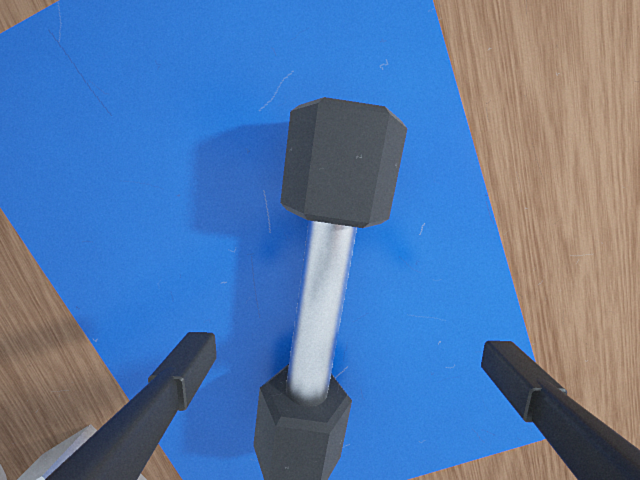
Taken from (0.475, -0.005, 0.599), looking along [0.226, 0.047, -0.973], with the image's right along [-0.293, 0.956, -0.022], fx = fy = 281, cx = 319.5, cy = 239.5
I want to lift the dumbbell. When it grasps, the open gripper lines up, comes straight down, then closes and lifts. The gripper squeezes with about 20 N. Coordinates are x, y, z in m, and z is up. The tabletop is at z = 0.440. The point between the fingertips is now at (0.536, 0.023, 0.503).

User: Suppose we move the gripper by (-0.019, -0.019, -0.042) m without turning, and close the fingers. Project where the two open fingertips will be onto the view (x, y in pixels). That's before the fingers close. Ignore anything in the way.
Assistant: (220, 255) and (419, 260)

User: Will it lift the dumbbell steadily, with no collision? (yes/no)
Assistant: no
